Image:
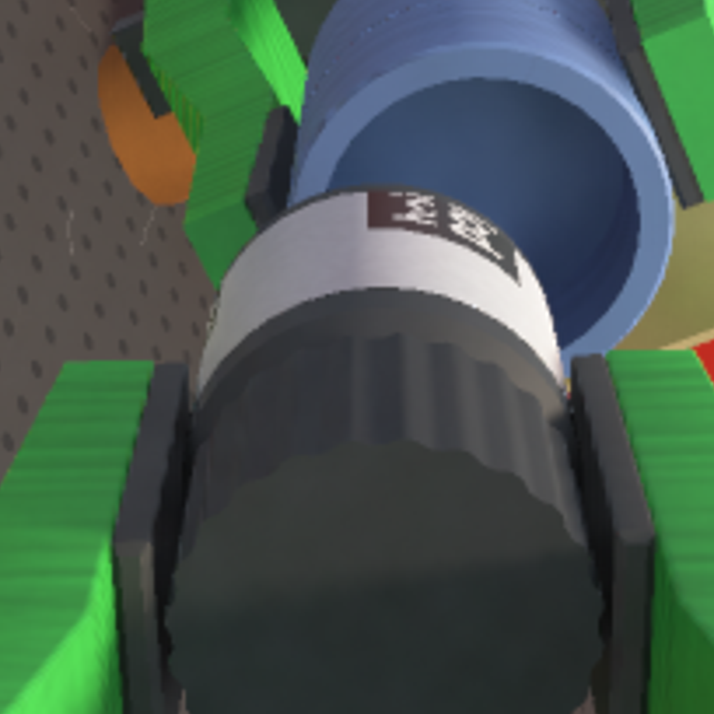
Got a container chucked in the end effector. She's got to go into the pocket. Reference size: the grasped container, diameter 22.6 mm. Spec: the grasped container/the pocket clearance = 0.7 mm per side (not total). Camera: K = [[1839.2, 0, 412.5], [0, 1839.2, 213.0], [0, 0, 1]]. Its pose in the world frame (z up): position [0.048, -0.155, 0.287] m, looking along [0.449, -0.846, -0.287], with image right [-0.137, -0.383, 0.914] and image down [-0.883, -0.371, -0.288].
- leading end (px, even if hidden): (379, 331)
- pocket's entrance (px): (480, 229)
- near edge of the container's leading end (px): (372, 202)
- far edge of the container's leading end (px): (386, 454)
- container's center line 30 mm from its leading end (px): (384, 570)
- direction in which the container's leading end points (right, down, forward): [-0.02, -0.35, 0.93]
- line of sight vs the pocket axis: 23°
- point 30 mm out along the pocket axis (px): (502, 423)
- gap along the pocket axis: 16.2 mm
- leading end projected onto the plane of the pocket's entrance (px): (381, 237)

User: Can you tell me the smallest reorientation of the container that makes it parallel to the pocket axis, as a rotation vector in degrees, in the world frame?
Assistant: [-1, -1, 1]

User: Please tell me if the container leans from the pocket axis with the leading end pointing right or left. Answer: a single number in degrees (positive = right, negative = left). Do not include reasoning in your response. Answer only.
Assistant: -1

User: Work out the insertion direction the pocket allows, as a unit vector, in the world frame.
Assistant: [0.75, -0.64, -0.16]

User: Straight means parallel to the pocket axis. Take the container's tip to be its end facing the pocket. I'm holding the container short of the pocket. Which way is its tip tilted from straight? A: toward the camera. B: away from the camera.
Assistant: B

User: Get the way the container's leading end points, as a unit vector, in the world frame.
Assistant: [0.74, -0.65, -0.19]
